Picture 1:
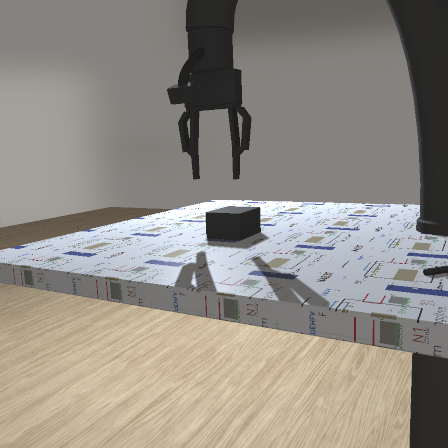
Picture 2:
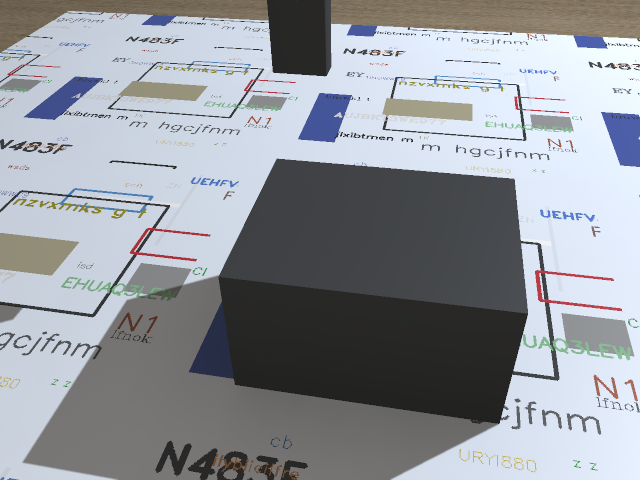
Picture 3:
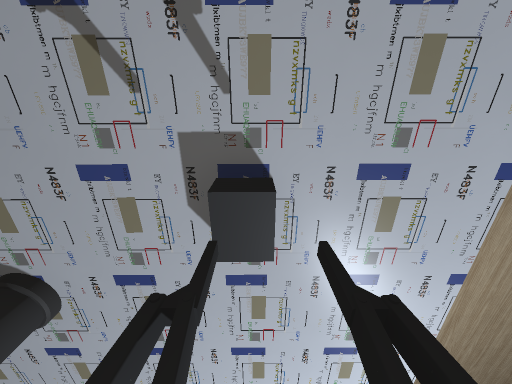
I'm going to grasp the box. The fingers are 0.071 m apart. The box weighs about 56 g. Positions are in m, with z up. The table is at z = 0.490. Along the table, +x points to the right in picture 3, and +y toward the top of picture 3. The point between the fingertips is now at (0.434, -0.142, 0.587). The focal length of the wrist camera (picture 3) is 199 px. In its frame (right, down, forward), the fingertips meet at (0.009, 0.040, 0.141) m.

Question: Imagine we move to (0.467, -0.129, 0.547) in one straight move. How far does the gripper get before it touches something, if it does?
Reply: All the way

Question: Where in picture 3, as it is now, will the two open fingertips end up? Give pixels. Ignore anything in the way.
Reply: (262, 206) and (343, 207)
